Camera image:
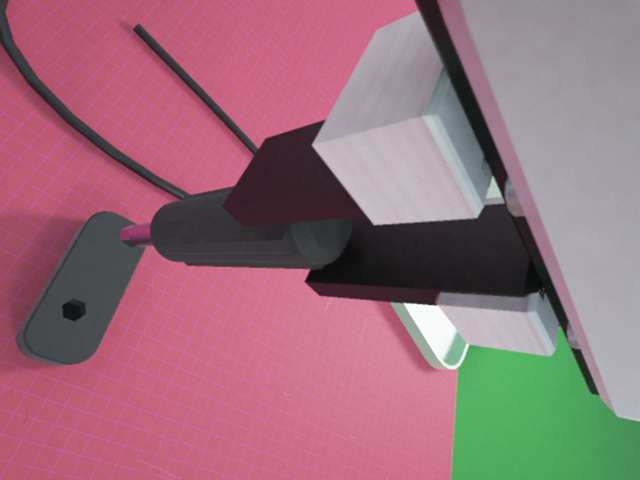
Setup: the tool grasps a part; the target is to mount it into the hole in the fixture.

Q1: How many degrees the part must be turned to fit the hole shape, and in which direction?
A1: 7° counterclockwise
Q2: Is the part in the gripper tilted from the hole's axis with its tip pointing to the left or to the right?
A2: Left
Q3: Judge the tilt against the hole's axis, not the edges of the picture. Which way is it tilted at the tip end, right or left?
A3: left
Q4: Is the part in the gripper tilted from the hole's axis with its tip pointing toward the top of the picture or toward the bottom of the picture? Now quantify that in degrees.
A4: 12° up
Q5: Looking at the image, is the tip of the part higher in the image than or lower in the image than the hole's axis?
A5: Higher
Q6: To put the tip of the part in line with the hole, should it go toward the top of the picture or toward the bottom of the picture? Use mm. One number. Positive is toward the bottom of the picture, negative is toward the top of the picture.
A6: 29
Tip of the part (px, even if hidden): x=129, y=236
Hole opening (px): x=74, y=309
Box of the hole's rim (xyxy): [62, 298, 86, 321]
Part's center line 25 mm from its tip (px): x=157, y=233
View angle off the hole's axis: 14°
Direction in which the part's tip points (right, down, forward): [-0.74, 0.03, 0.68]
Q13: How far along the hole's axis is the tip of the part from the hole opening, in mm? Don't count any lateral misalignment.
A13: Can't tell exactly when looking along the axis: about 13 to 34 mm. A look from the side would help.
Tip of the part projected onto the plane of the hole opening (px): x=110, y=250
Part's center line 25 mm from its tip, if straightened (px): x=152, y=219
